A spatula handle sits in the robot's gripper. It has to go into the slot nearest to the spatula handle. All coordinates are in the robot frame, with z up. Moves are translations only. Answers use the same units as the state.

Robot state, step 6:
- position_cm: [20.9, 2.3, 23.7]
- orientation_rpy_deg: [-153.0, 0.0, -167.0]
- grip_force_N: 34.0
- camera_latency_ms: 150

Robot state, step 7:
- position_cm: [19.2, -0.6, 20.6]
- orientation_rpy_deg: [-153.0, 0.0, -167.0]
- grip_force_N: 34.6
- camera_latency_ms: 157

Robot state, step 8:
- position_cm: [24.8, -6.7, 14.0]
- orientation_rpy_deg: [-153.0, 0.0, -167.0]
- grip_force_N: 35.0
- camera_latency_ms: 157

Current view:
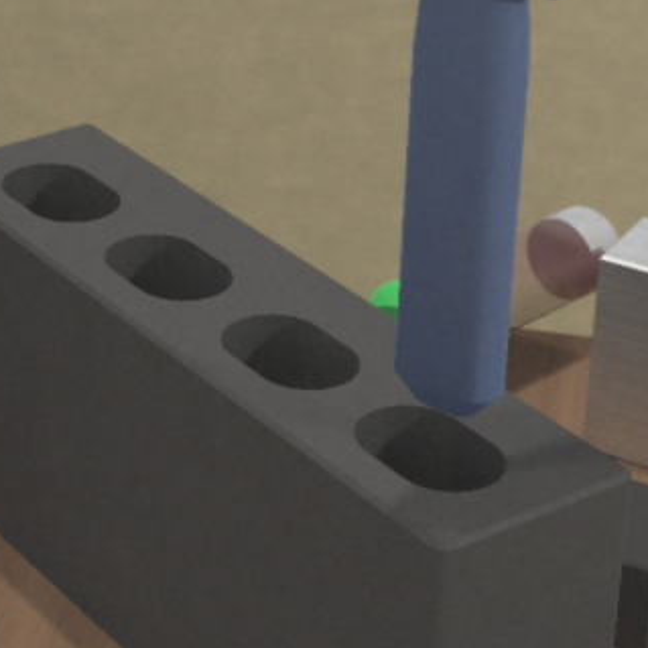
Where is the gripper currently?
[24.8, -6.7, 14.0]

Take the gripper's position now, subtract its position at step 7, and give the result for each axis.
[5.6, -6.1, -6.6]

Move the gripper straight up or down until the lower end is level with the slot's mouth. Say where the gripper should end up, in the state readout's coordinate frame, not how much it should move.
[24.8, -6.7, 13.2]
